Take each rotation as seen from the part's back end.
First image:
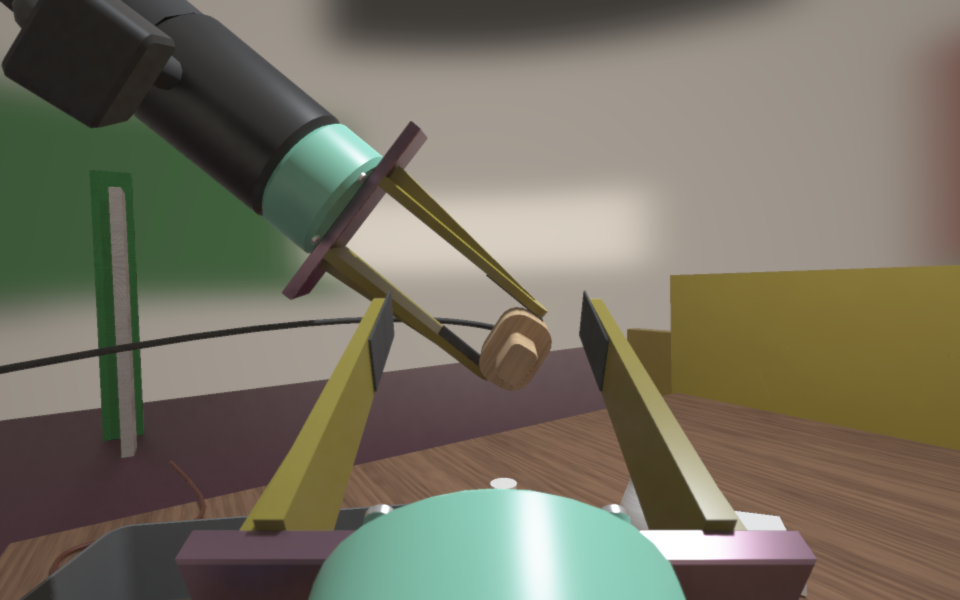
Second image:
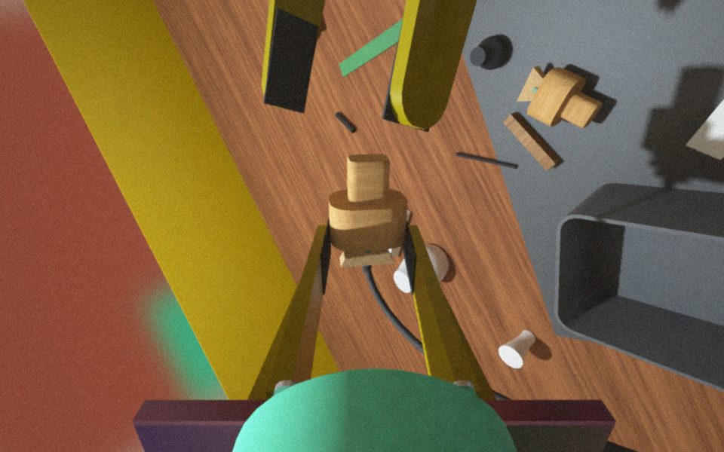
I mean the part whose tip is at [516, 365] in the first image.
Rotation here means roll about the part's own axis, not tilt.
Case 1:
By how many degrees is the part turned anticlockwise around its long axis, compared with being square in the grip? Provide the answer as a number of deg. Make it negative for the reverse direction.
-7.4
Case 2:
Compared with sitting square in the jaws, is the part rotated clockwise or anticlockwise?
clockwise
